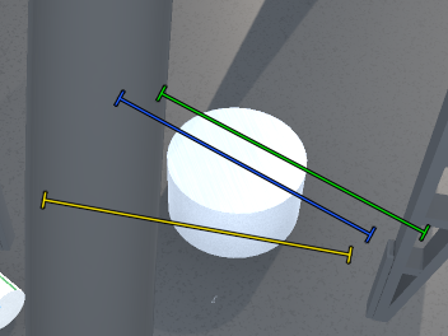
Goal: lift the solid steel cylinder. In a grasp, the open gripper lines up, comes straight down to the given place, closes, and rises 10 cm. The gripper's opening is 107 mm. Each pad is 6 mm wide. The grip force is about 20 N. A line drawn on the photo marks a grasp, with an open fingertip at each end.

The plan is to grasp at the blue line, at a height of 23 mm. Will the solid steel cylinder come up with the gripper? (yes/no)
yes
